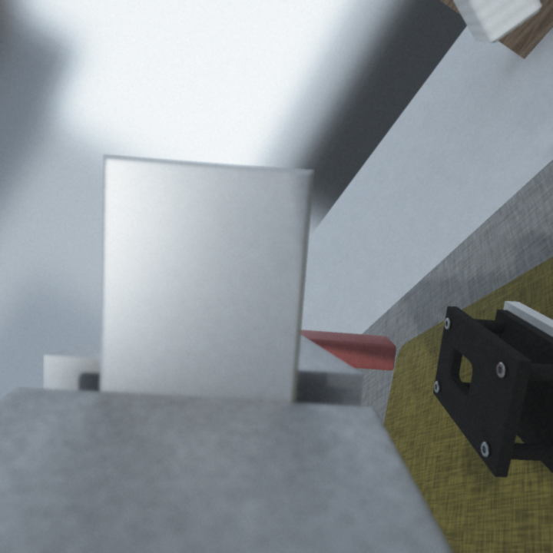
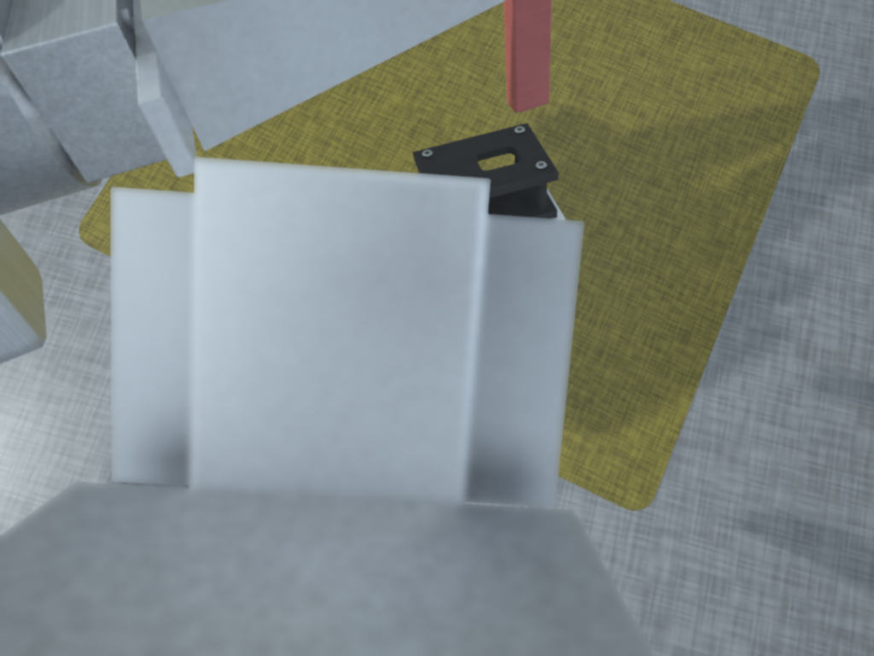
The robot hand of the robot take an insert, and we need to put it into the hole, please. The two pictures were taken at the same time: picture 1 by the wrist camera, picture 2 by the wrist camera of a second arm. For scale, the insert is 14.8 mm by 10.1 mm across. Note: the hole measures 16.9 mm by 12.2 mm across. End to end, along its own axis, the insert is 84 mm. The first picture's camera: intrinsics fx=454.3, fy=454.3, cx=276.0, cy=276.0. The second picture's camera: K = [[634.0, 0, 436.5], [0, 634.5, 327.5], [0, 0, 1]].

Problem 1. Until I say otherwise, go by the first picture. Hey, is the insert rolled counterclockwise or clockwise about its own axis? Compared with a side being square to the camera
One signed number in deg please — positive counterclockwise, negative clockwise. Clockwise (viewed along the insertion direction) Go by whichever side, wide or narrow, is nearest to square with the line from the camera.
-17

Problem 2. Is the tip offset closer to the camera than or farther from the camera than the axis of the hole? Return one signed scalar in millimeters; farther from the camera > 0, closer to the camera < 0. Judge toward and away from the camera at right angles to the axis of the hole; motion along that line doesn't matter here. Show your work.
The first picture: tip at (389, 352), hole at (459, 372)
The second picture: tip at (527, 102), hole at (497, 157)
Let g be the gap along the axis, d the offset away from the first picture's camera, and s the offset downward in the first picture
s ≈ -5.5 mm
In the first picture it looks 25.1 mm out along the axis: 0.91 g + 0.41 d + 0.01 s = 25.1
In the second picture it looks 13.0 mm across the axis (right is positive): 0.78 d - 0.62 s = 13.0
Solving: g = 22.1 mm, d = 12.3 mm
Answer: 12.3

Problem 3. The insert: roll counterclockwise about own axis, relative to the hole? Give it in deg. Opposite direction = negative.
5
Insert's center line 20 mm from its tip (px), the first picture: (338, 349)
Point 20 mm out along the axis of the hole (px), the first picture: (404, 368)
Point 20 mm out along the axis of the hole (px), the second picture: (495, 114)
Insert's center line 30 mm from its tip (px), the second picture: (527, 27)
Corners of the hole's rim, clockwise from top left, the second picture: (474, 154), (512, 144), (521, 160), (482, 170)
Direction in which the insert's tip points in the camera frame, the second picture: [0.11, 0.62, 0.78]
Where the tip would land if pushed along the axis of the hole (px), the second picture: (528, 149)
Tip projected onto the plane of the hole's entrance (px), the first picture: (445, 356)
